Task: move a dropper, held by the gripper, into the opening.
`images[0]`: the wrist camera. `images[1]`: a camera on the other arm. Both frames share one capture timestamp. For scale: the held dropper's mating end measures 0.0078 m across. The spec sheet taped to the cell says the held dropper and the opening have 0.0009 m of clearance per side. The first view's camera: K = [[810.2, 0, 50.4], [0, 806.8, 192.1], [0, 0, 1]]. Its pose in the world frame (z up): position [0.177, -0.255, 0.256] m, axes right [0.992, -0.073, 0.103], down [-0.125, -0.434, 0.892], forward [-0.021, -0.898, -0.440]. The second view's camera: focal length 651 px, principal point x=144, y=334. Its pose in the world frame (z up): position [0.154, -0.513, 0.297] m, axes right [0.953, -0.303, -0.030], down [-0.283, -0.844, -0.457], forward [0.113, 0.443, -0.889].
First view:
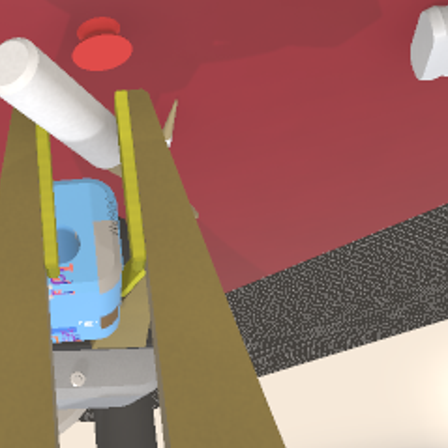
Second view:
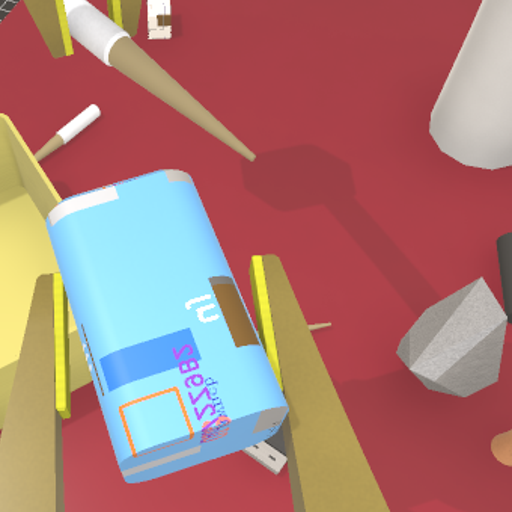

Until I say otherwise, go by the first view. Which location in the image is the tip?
x=195, y=215

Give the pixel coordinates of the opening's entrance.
x=59, y=244

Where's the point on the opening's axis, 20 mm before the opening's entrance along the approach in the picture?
x=54, y=213

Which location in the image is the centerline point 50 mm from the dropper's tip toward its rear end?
x=99, y=137

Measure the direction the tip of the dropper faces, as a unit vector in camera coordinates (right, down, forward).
[0.48, 0.29, 0.83]

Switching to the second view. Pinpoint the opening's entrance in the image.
x=127, y=207

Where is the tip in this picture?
x=253, y=158

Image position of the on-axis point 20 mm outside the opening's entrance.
x=101, y=136

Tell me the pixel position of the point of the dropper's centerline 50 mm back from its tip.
x=106, y=40

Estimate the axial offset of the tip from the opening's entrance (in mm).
4.5 mm

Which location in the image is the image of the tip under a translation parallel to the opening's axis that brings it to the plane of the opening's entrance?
x=260, y=174

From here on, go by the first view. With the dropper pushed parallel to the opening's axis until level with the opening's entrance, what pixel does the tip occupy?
x=193, y=222

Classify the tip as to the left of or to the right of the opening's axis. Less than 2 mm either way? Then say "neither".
right

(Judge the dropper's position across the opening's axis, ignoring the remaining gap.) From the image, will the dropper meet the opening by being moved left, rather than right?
Yes

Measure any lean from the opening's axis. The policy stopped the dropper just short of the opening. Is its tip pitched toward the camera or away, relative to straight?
Its tip is pitched away from the camera.

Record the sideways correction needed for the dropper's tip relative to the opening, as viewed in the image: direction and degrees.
Left, 25°

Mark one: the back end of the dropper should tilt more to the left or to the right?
right

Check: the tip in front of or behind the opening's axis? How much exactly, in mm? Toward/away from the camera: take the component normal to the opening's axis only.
behind, 7.5 mm

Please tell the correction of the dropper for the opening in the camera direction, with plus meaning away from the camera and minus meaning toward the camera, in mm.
-7.5 mm
